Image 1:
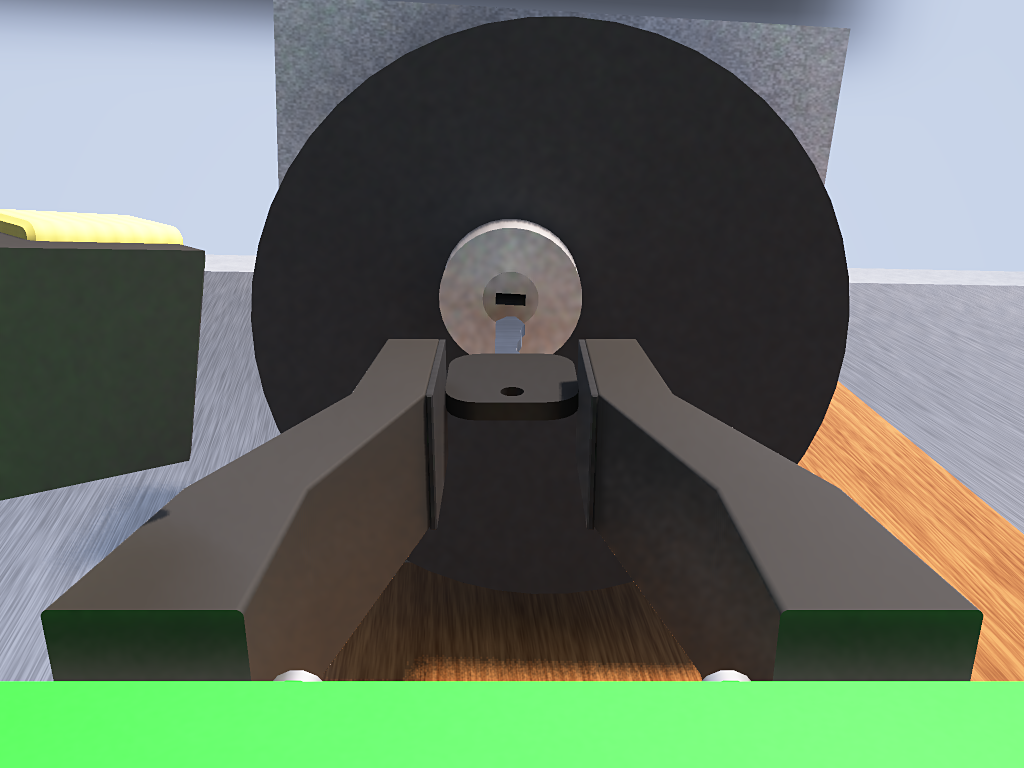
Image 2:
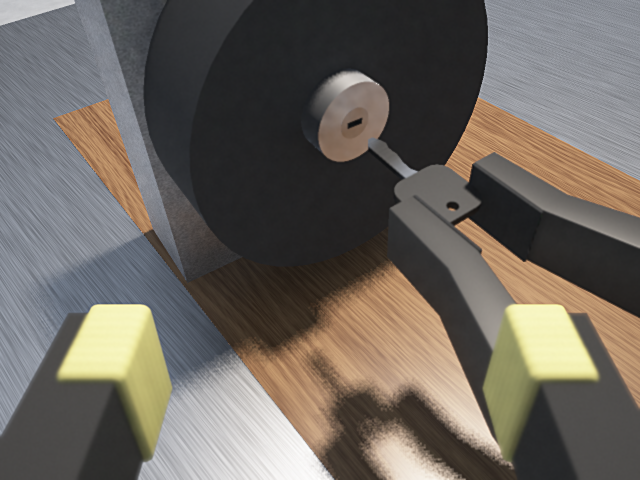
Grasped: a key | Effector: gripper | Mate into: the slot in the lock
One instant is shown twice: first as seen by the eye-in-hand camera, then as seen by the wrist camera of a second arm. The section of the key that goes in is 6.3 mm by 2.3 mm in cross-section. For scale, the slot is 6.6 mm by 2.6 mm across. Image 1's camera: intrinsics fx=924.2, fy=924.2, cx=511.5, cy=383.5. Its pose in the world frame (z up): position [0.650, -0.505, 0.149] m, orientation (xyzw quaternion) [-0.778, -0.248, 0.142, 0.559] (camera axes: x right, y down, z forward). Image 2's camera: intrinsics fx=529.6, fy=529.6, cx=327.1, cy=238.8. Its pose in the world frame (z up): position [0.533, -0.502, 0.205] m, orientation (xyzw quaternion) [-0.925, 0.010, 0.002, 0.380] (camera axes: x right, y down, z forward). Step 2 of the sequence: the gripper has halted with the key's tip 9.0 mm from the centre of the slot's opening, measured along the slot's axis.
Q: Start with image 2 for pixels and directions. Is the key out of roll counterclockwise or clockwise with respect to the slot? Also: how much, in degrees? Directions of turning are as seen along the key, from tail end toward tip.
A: 3° counterclockwise

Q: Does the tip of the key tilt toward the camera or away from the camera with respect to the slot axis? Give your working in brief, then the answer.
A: If it were straight, the key would be seen about 50° from end-on
It's seen about 53° from end-on
Its tail end leans 53 - 50 = 3° away from the camera, so its tip points toward the camera
=> Toward

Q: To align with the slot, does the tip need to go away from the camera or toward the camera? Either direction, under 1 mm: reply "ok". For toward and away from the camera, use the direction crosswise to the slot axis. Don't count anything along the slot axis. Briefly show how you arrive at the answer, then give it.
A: Image 2: tip at (370, 140), slot at (354, 123)
Image 1: tip at (510, 321), slot at (510, 299)
Let g be the gap along the axis, d the offset away from image 2's camera, and s the offset downward in image 2
s ≈ 1.6 mm
In image 2 it looks 8.0 mm out along the axis: 0.74 g + 0.67 d = 8.0
In image 1 it looks 0.1 mm across the axis (right is positive): 0.64 d - 0.77 s = 0.1
Solving: g = 8.9 mm, d = 2.1 mm
=> Toward

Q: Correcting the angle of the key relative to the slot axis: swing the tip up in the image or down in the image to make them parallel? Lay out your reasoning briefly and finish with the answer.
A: Tip at (370, 140)
30 mm back along its center line: (426, 188)
If it were straight, that would be at (426, 185)
The difference has a component of 2.7 px down in the image
At about 3.16 px/mm, that's 2.7 / 3.16 = 0.9 mm
Its tail end leans asin(0.9 / 30) = 2° that way, so its tip points up in the image
=> Down
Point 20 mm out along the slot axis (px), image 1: (510, 324)
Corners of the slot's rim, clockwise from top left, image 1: (495, 292), (526, 294), (525, 305), (495, 304)
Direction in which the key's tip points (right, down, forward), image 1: [-0.01, -0.38, 0.92]
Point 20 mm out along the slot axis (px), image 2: (389, 150)
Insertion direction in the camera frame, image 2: [-0.56, -0.58, 0.59]
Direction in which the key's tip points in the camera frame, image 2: [-0.57, -0.62, 0.55]
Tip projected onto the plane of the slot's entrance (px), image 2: (355, 129)
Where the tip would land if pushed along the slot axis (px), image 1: (510, 310)
